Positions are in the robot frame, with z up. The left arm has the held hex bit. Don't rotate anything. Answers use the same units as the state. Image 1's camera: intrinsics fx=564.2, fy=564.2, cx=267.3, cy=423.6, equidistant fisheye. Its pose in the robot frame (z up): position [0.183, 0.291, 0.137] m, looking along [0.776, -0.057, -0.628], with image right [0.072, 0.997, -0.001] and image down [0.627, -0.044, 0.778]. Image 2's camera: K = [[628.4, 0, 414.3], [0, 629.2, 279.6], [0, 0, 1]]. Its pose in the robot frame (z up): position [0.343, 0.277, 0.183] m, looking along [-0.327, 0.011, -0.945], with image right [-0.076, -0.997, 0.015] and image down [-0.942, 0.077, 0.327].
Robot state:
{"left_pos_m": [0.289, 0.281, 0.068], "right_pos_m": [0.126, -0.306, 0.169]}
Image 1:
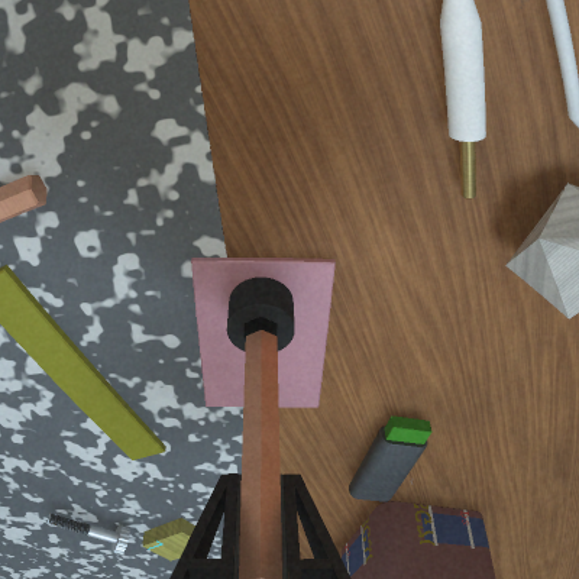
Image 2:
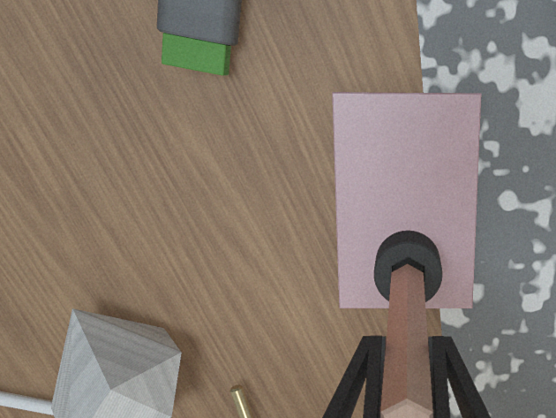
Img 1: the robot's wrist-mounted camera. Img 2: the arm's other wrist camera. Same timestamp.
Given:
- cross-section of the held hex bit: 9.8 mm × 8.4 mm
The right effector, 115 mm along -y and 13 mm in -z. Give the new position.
[0.126, -0.421, 0.156]
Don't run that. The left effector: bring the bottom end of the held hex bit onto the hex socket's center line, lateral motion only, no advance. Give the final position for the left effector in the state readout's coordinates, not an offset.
[0.289, 0.281, 0.068]
